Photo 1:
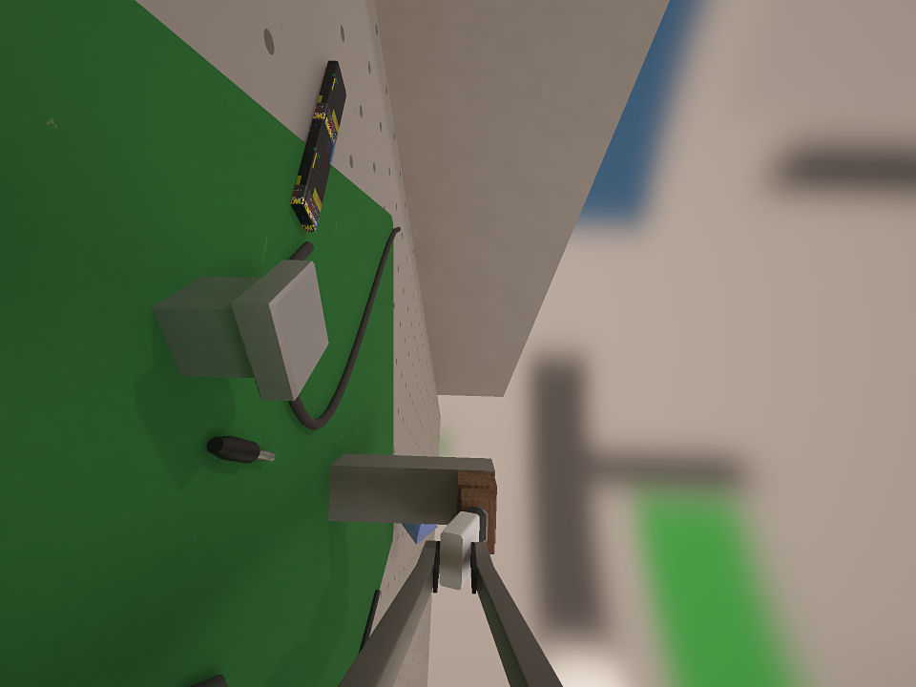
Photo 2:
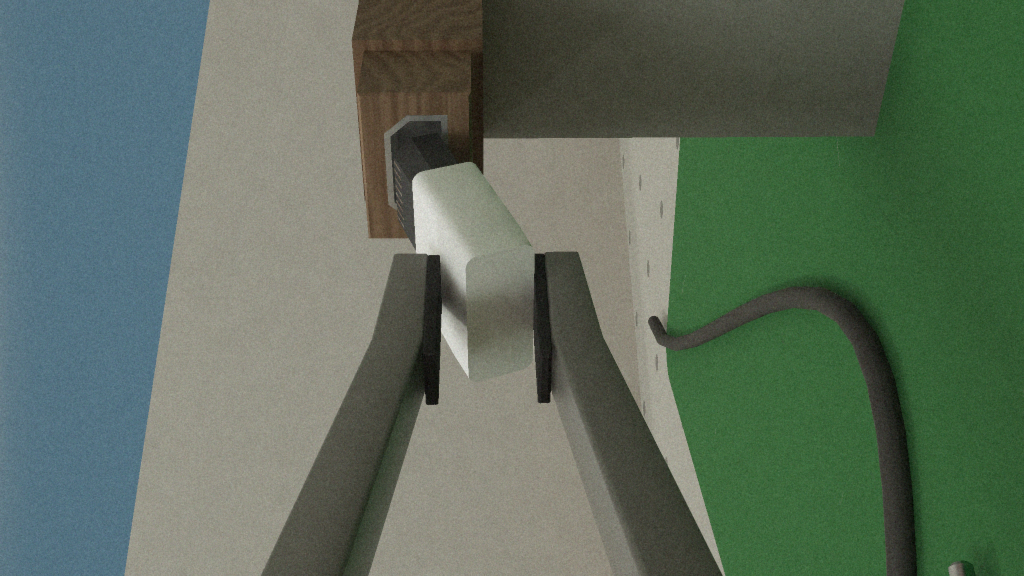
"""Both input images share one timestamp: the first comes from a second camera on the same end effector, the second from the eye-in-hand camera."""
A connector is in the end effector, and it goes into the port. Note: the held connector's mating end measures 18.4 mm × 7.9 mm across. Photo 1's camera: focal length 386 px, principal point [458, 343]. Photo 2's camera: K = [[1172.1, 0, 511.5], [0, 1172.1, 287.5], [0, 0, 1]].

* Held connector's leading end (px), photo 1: [478, 524]
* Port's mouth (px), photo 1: [477, 526]
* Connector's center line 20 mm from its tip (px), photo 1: [465, 541]
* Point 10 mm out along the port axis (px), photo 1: [478, 535]
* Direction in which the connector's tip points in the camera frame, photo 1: [0.36, 0.03, 0.93]
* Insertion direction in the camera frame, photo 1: [0.01, 0.02, 1.00]
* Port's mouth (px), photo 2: [417, 169]
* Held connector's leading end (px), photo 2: [417, 182]
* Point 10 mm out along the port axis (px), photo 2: [415, 202]
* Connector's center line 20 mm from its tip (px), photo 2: [456, 246]
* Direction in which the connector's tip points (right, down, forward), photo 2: [-0.37, -0.57, 0.73]
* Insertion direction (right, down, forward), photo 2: [-0.03, -0.61, 0.79]
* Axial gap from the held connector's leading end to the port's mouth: 1.5 mm
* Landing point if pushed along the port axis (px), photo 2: [417, 178]
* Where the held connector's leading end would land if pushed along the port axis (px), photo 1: [478, 523]
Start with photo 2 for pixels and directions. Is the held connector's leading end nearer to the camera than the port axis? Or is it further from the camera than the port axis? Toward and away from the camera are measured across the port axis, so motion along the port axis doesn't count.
Further
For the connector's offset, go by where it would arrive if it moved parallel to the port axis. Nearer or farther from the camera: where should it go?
nearer
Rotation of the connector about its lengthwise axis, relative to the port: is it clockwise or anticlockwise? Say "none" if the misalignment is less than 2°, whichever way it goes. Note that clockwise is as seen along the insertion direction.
none
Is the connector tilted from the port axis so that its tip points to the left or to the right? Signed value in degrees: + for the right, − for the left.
-20
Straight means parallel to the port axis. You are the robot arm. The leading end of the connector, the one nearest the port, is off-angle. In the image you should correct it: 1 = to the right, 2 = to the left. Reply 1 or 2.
1
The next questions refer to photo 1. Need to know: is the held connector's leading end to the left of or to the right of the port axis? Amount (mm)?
0.3 mm right
